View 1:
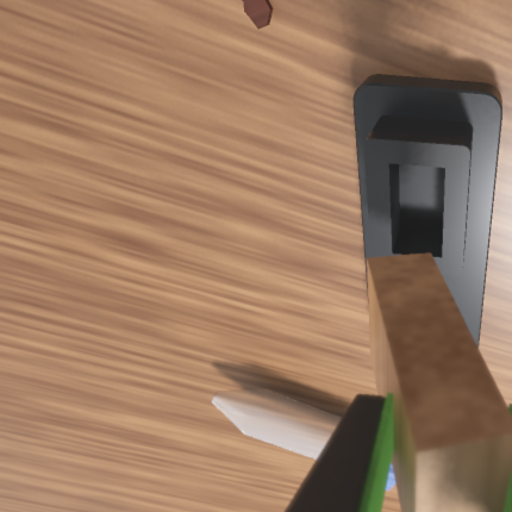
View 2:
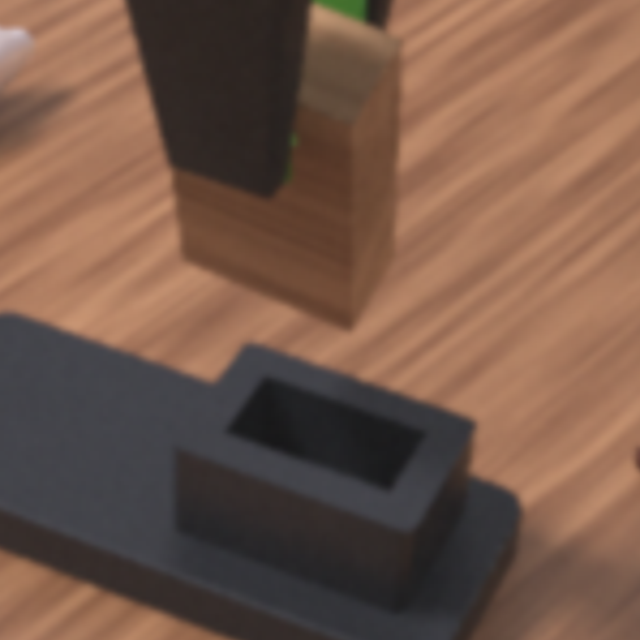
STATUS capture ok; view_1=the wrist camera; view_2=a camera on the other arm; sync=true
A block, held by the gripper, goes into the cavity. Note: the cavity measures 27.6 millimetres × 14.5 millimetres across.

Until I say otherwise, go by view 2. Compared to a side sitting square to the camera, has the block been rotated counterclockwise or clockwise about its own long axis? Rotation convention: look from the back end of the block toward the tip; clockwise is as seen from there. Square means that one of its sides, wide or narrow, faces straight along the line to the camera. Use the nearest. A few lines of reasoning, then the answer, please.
Across its tip, its midline runs from (205, 223) to (373, 295)
Square to the camera, that would run from (194, 263) to (382, 254)
So it's rolled about 29° clockwise
So: clockwise

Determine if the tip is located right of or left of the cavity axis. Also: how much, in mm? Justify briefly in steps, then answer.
Tip at (288, 259), cavity at (325, 432)
Gap along the axis ≈ 31.2 mm
Pushed straight in, it lands at (281, 416)
Its miss has a component of 45.6 px left
Scale that way ≈ 6.57 px/mm
Offset = 45.6 / 6.57 = 6.9 mm
So: left, 6.9 mm

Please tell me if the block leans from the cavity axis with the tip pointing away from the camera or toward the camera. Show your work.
If it were straight, the block would be seen about 50° from end-on
It's seen about 31° from end-on
Its back end leans 50 - 31 = 19° toward the camera, so its tip points away from the camera
So: away

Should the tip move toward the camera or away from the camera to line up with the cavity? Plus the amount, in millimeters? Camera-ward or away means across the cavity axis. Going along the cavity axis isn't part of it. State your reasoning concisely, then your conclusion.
View 2: tip at (288, 259), cavity at (325, 432)
View 1: tip at (399, 307), cavity at (417, 213)
Let g be the gap along the axis, d the offset away from view 2's camera, and s the offset to the right in view 2
s ≈ -6.9 mm
In view 2 it looks 24.3 mm out along the axis: 0.72 g + 0.7 d + 0.01 s = 24.3
In view 1 it looks 1.8 mm across the axis (right is positive): -0.8 d - 0.6 s = 1.8
Solving: g = 31.0 mm, d = 2.9 mm
So: toward, 2.9 mm
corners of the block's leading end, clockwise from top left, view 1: (366, 257), (430, 252), (427, 349), (370, 357)
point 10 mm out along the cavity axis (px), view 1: (412, 232)
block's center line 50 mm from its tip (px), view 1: (459, 495)
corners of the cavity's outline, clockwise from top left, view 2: (265, 374), (428, 432), (389, 493), (223, 432)
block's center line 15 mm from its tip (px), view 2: (285, 203)
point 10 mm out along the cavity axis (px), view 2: (329, 384)
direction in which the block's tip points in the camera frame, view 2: [0.02, 0.44, 0.90]
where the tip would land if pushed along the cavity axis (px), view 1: (417, 237)

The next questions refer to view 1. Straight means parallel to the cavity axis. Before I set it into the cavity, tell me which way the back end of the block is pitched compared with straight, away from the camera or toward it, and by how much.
Toward the camera by 10°
